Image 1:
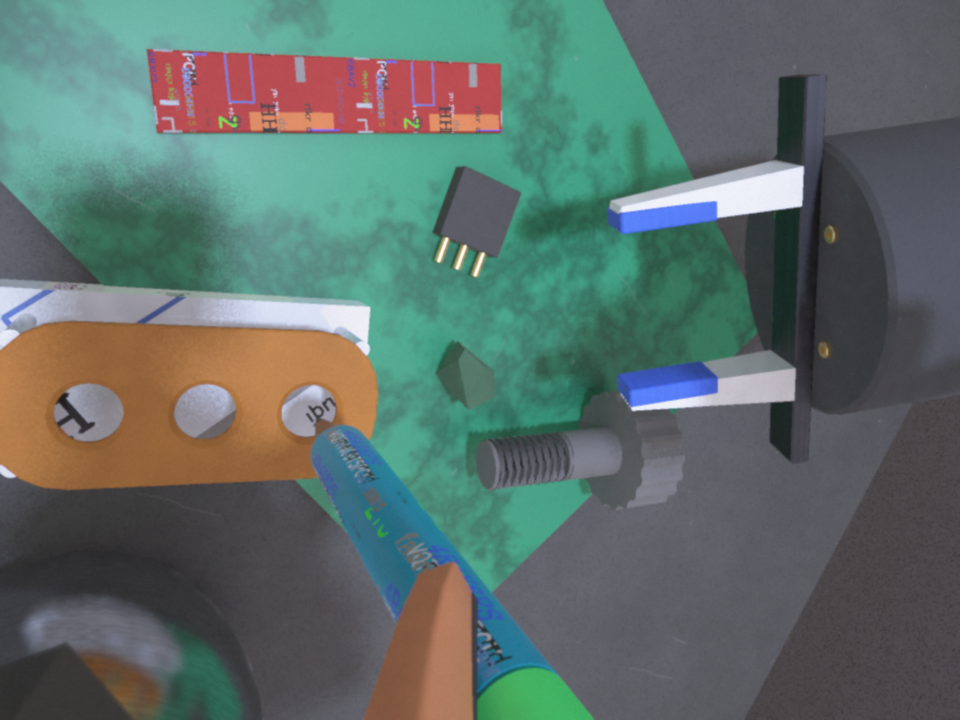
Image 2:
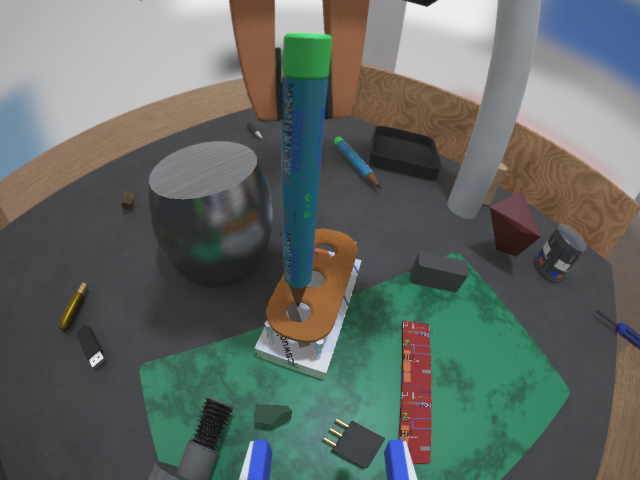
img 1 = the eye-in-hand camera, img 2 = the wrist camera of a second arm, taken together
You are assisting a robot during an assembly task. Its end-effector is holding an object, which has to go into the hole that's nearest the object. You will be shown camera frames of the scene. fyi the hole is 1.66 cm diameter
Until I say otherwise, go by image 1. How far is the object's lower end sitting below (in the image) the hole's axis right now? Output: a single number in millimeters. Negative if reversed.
0
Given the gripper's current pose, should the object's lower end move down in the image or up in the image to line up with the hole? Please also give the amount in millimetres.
0 mm
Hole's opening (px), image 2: [298, 309]
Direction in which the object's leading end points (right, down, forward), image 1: [-0.39, -0.21, 0.90]
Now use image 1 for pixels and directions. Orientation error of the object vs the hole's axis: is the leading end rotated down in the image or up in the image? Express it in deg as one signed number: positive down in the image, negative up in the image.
0
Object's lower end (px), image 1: [318, 419]
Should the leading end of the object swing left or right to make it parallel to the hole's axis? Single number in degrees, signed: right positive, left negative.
-1
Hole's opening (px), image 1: [310, 413]
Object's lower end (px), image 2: [297, 306]
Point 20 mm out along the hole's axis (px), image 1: [325, 433]
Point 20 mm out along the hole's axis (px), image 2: [298, 292]
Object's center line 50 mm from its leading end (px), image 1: [359, 482]
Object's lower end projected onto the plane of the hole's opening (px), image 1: [314, 414]
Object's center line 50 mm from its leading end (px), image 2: [298, 251]
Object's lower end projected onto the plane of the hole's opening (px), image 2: [297, 310]
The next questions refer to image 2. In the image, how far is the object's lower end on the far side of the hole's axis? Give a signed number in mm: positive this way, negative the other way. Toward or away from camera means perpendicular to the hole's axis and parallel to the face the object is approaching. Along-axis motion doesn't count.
-1
